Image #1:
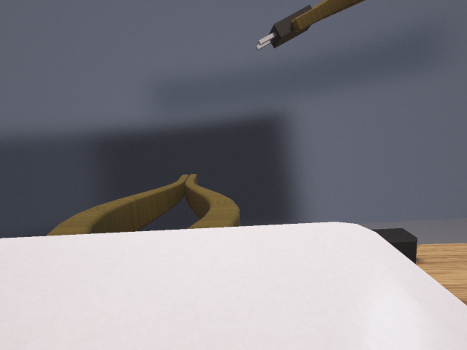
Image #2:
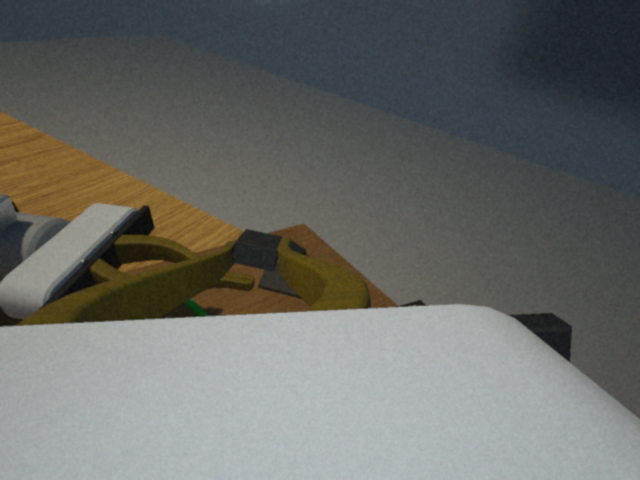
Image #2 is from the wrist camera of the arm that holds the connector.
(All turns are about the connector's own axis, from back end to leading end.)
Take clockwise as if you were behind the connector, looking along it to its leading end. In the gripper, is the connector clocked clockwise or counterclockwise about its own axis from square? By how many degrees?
16° clockwise

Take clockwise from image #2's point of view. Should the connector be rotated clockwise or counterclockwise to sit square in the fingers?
Counterclockwise

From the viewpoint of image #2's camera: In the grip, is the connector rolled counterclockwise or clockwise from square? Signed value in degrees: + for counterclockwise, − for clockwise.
-16
